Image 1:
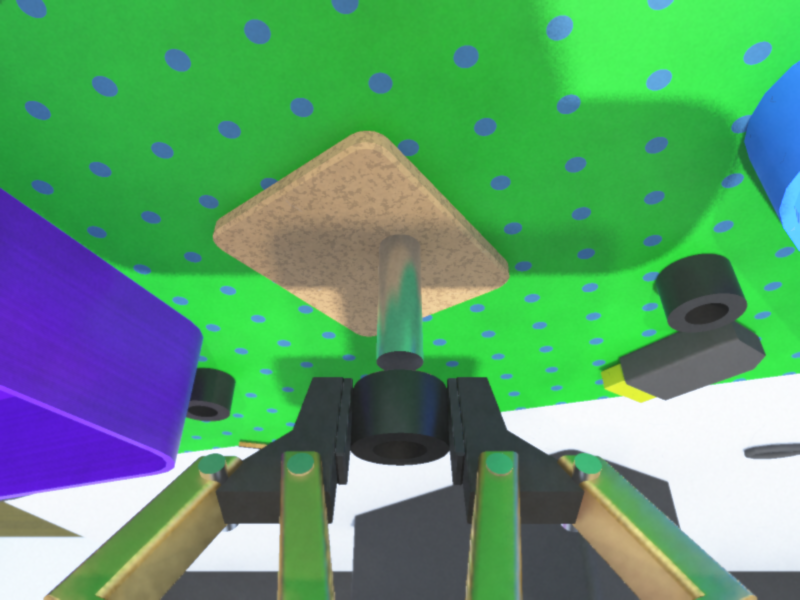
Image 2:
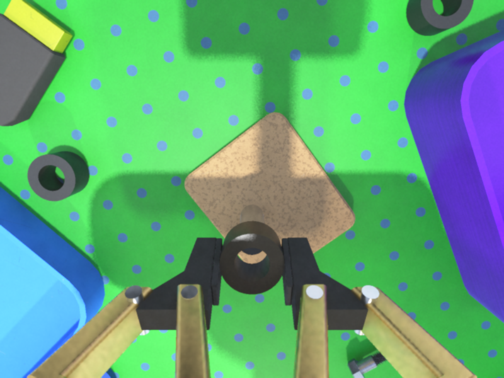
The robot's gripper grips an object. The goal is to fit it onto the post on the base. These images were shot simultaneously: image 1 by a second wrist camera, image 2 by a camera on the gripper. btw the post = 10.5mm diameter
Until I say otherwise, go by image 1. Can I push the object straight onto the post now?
Yes. It's lined up and straight, so guide it straight on.

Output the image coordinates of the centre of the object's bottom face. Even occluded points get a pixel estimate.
(400,389)

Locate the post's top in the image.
(399,362)

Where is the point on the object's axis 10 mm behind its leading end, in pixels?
(400,434)

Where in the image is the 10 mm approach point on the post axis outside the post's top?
(399,404)

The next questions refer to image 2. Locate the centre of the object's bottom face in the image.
(251,248)

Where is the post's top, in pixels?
(252,241)

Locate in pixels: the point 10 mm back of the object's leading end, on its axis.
(251,260)

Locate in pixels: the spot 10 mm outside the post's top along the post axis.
(252,252)

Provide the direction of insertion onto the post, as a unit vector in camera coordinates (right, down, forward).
[0.00, -0.21, 0.98]

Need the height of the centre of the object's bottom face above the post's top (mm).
7 mm

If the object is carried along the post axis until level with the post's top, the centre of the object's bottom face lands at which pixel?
(251,241)

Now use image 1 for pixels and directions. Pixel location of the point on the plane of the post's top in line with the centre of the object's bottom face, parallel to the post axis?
(400,362)
